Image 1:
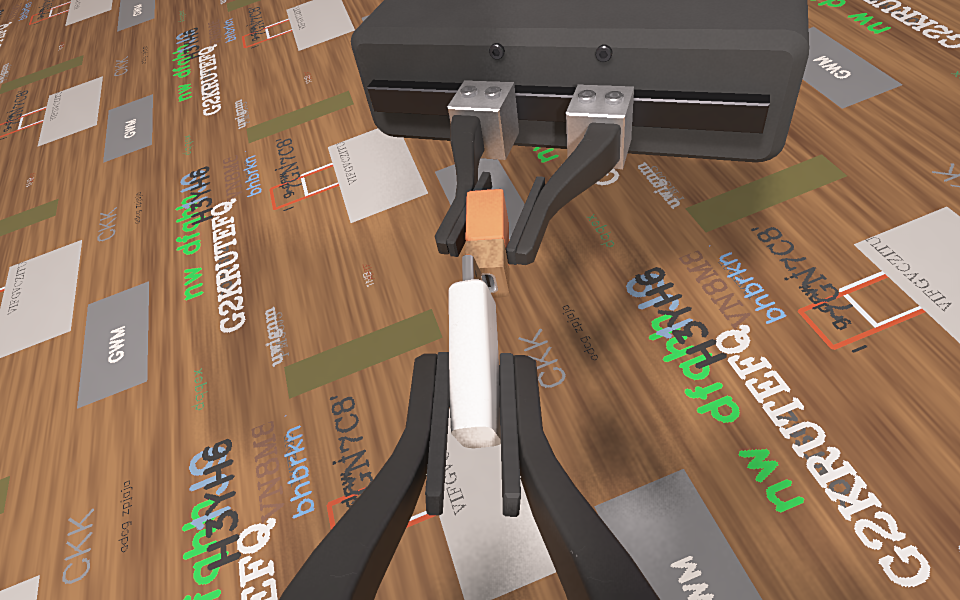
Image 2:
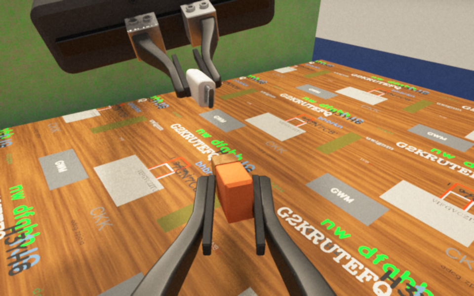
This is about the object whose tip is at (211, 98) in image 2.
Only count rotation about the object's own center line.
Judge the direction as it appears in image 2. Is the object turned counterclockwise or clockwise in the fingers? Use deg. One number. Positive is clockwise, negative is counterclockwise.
+15.7
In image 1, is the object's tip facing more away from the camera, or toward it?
away
